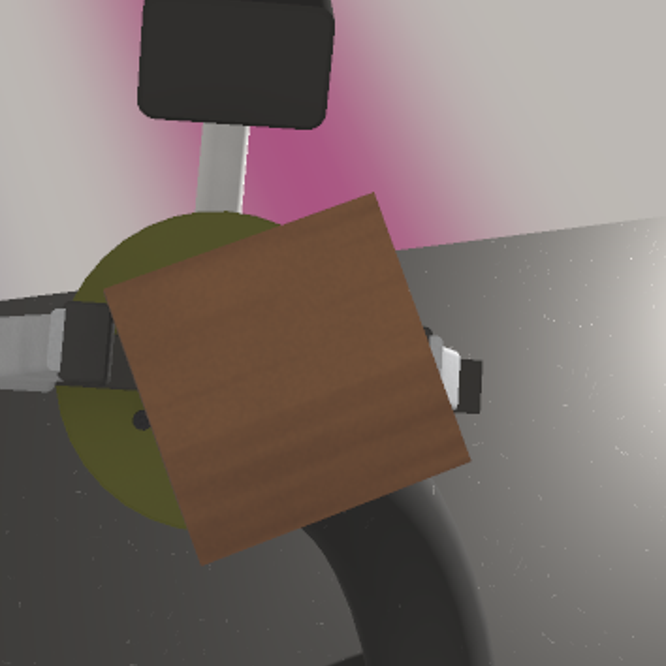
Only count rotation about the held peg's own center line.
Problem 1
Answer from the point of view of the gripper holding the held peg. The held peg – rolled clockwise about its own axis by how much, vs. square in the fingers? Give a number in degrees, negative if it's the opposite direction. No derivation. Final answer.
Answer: 24.2
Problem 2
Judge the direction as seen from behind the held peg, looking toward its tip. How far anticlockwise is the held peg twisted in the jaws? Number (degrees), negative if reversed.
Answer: -24.2
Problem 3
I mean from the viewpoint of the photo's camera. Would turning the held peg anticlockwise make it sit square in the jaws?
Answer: No
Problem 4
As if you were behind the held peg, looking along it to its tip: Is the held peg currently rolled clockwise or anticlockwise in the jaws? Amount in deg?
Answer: Clockwise, 24.2 degrees
